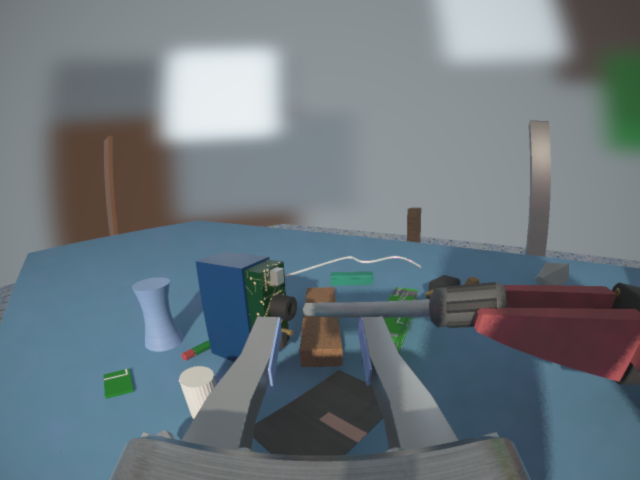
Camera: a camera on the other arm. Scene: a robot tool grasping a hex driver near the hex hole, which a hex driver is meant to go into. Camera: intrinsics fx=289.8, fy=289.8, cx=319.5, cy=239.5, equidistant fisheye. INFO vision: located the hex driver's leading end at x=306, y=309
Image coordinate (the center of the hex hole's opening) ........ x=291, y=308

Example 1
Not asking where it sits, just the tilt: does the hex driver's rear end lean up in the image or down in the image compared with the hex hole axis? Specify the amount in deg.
7° up
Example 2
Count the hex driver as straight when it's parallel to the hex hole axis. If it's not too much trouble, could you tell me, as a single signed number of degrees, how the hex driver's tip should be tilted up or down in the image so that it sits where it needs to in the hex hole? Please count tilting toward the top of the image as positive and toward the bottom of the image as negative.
+7°
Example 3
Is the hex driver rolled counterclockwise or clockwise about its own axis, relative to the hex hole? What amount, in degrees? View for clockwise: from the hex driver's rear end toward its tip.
Hard to tell from this view: probably between 15° clockwise and 19° counterclockwise. I'd look again from closer, or from another side.
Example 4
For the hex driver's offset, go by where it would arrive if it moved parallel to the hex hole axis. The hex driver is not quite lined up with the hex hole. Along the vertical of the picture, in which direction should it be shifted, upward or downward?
Downward
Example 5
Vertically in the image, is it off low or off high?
High
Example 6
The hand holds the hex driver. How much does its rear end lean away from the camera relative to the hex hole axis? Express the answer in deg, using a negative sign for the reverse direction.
-11
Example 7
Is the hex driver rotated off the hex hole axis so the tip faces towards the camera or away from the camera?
Away
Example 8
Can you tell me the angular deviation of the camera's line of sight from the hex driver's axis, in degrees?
54
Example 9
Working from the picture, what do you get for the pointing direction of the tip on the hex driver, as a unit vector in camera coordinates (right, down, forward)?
[-0.83, 0.12, 0.54]
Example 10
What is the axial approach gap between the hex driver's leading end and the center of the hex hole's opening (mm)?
11.4
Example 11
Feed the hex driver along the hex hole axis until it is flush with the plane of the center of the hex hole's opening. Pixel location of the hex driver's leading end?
x=291, y=306
